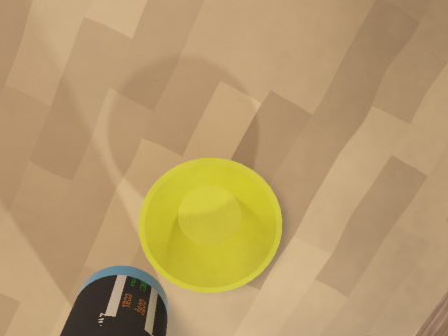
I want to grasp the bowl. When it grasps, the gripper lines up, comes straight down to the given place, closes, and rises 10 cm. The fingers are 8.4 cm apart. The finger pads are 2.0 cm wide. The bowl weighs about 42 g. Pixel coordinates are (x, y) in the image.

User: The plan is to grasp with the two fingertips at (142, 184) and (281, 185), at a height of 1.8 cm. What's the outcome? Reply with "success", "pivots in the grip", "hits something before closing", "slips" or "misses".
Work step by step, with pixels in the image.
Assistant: Way in: clear.
The fingers overlap it by 0.8 cm from their tips.
Width at the pads: 7.9 cm
Once gripped, the pads press on it about 20° from head-on.
Weight: about 42 g
Center of mass: (209, 220), 2.6 cm horizontally from the middle of where it's gripped
The pads can hold that.
Answer: success
